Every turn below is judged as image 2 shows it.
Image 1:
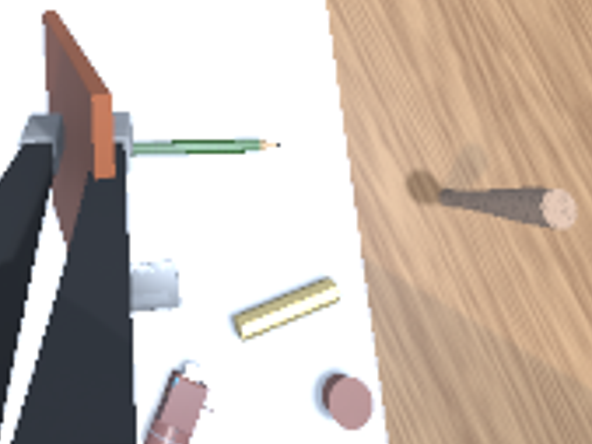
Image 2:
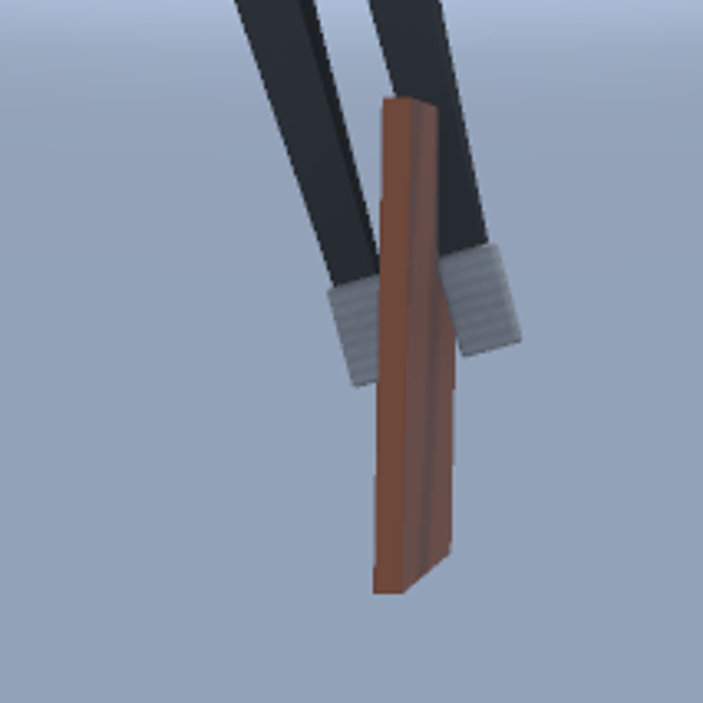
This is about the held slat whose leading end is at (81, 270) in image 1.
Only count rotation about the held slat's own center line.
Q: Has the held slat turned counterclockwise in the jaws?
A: No
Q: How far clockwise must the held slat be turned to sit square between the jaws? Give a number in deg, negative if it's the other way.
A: -16.4
